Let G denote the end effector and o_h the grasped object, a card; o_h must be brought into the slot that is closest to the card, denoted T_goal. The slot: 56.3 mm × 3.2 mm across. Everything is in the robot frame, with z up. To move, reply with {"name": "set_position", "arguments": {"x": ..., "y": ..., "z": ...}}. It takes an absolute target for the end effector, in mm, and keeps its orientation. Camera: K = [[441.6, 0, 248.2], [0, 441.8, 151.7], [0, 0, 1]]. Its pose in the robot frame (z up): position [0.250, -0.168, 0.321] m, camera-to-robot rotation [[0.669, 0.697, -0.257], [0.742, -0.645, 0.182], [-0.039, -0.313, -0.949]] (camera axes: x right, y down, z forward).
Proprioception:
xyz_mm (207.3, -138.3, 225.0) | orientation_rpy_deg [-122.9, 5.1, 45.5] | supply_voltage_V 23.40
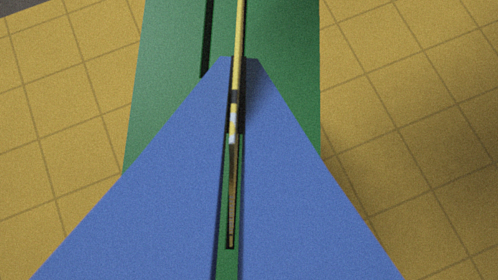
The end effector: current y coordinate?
-138.3
